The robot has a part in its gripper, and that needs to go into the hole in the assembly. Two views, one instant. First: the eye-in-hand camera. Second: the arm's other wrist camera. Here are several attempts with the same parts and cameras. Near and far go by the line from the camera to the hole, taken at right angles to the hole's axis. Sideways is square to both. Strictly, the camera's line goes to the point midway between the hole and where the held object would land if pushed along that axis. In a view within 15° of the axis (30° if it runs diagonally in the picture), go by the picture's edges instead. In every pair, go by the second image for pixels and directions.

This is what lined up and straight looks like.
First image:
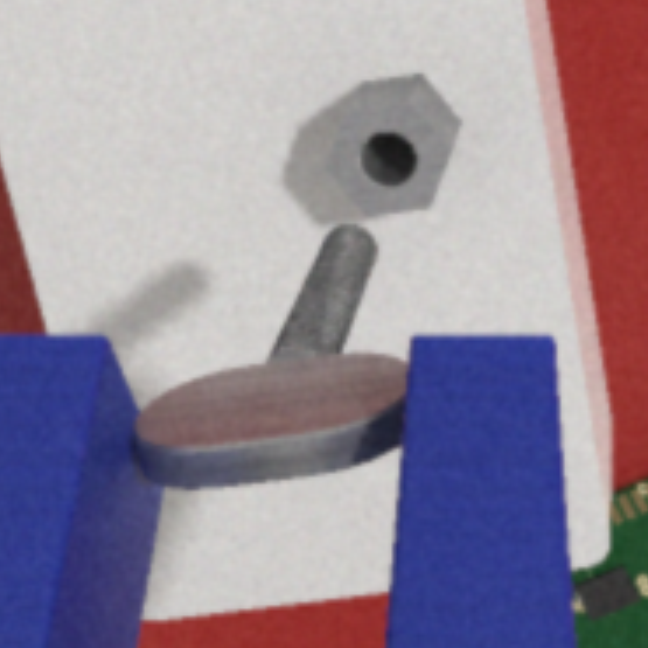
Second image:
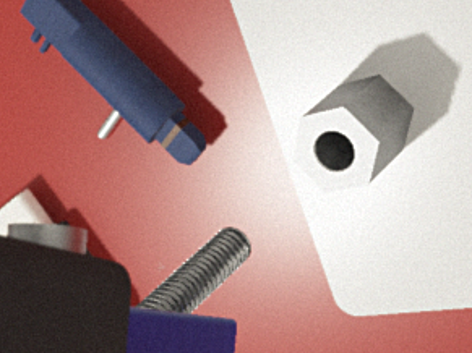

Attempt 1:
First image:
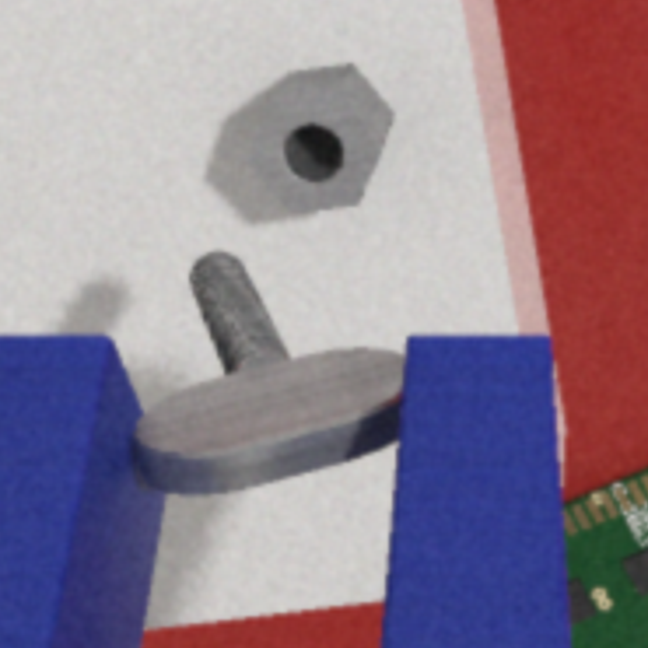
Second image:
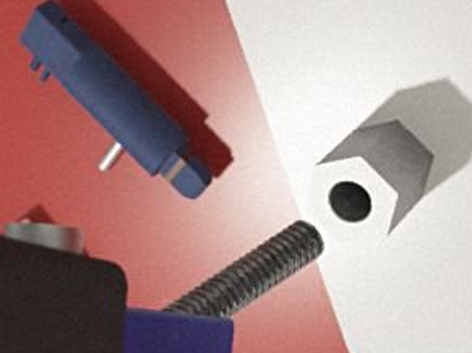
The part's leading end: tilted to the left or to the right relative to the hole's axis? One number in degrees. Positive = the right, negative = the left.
10
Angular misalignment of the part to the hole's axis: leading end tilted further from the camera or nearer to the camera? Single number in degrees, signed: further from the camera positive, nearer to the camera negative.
-17

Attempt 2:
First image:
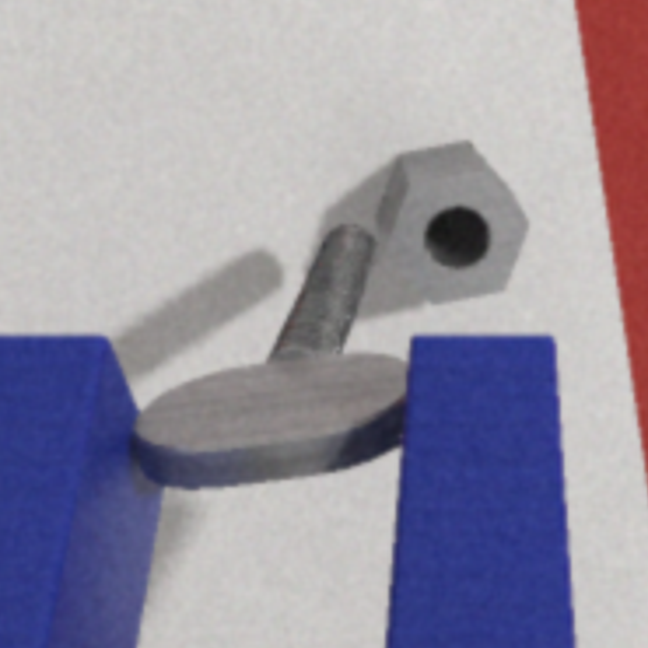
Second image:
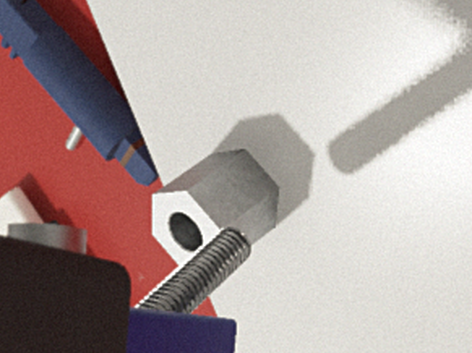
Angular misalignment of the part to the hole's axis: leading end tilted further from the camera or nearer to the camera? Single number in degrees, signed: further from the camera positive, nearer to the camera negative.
11

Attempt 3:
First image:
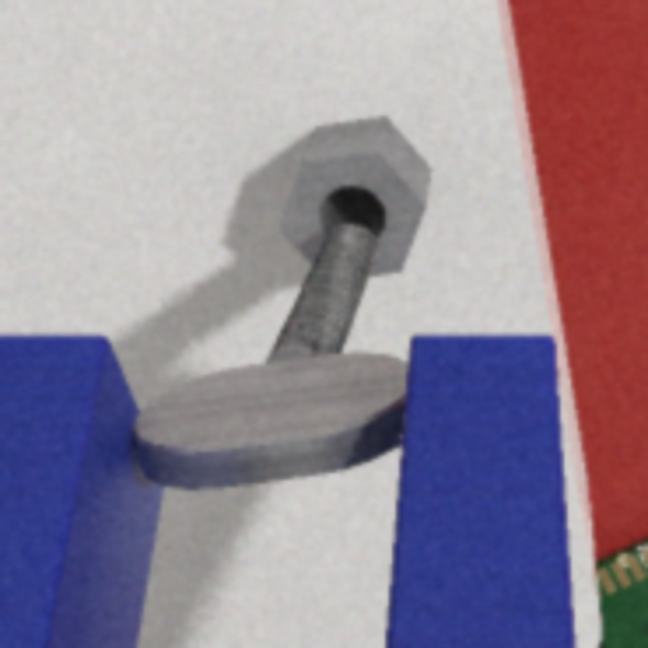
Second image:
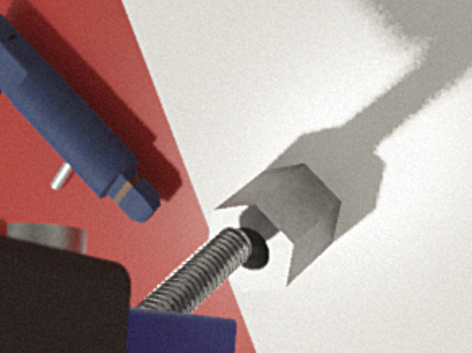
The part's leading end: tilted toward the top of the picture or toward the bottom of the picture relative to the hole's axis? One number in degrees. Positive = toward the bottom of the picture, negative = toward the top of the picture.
-2
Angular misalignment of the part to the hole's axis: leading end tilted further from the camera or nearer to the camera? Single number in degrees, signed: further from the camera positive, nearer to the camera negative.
3

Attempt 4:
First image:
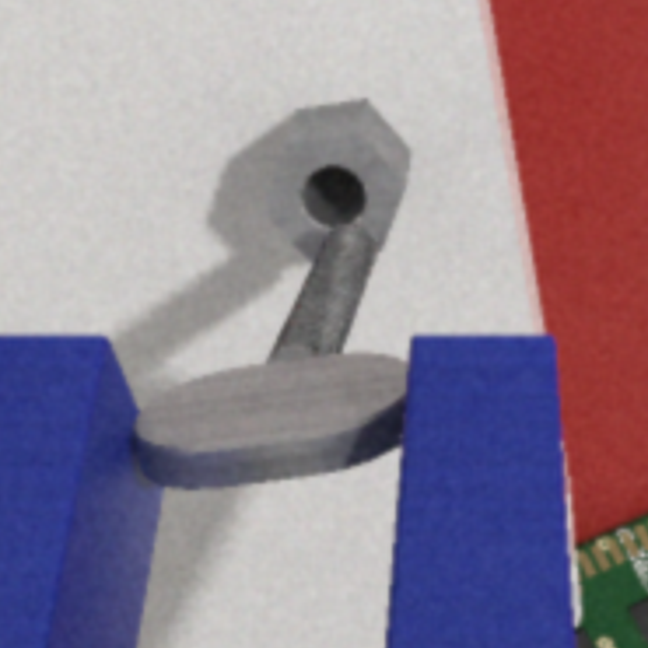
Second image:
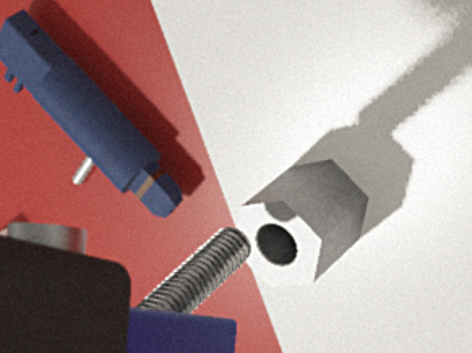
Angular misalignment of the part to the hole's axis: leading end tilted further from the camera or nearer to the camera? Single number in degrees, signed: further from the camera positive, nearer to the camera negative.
3
